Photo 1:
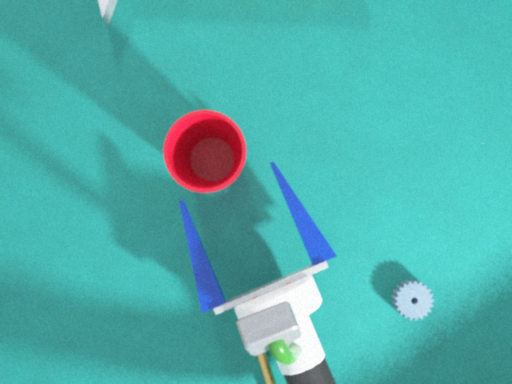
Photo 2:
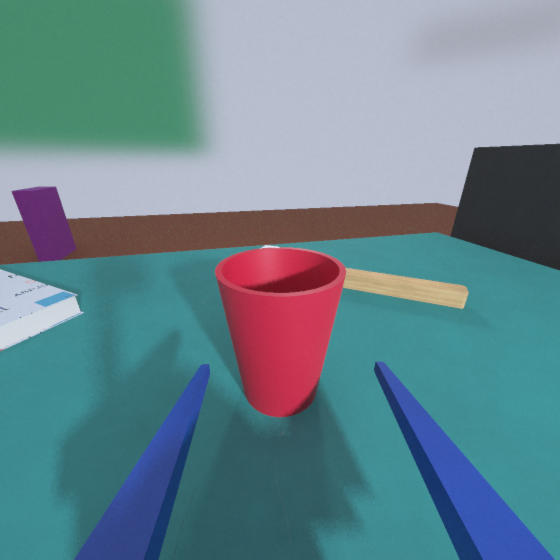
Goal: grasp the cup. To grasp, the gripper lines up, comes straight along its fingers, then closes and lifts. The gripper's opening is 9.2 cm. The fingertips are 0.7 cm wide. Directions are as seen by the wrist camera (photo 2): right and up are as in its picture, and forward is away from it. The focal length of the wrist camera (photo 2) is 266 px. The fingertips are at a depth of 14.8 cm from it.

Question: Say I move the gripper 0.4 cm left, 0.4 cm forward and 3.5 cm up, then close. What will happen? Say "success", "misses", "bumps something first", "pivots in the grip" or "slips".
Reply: success

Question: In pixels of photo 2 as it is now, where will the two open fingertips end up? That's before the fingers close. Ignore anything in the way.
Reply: (204, 305) and (364, 303)

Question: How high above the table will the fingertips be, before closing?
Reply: 7.4 cm
